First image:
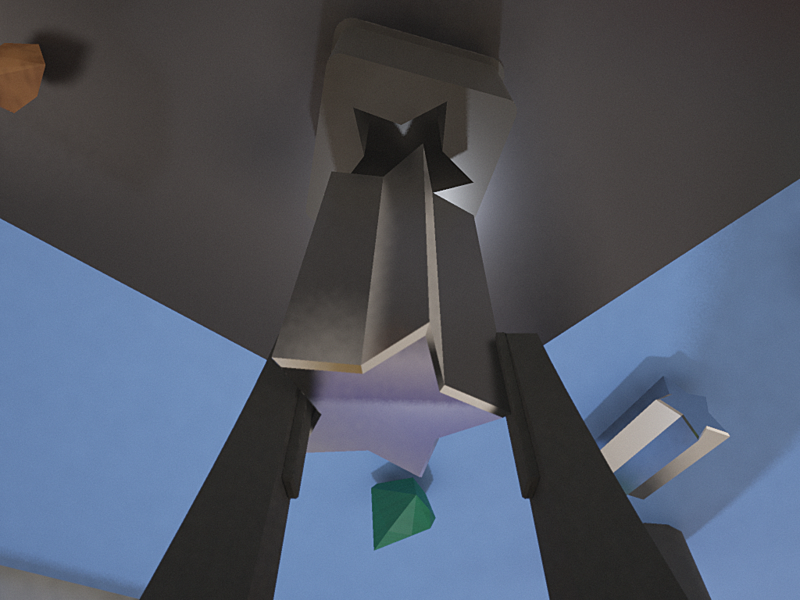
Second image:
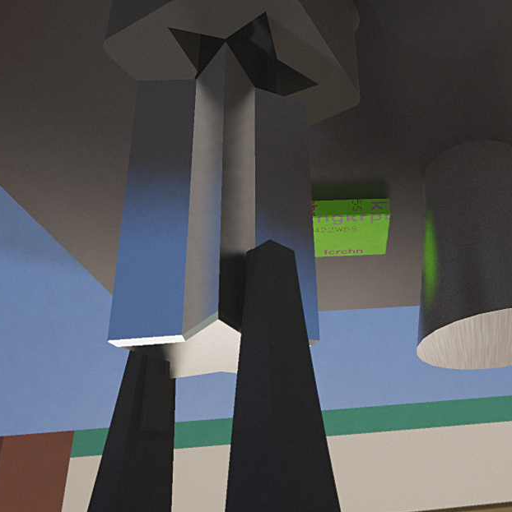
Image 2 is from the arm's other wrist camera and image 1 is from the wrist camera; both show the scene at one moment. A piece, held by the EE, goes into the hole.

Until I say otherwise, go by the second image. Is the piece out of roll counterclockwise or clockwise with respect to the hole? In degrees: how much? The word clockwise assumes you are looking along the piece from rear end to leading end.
counterclockwise, 14 degrees

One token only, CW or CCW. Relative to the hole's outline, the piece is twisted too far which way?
CCW

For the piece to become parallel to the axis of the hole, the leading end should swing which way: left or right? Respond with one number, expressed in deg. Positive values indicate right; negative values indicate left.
+1

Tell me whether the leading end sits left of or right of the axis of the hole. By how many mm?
left, 3 mm

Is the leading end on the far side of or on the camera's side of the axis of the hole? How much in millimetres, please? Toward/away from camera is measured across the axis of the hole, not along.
camera's side, 4 mm

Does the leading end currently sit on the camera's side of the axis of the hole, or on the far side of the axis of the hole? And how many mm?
camera's side, 4 mm
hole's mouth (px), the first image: (403, 165)
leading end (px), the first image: (397, 212)
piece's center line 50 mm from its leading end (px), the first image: (389, 350)
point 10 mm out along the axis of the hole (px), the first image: (403, 181)
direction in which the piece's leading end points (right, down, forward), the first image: [0.02, -0.63, 0.78]
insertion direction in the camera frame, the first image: [0.01, -0.64, 0.77]
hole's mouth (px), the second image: (242, 76)
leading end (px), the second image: (226, 109)
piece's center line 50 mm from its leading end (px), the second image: (221, 291)
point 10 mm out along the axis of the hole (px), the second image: (241, 104)
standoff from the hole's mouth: 17 mm
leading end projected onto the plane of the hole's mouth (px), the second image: (229, 60)
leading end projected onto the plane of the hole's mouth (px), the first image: (398, 183)
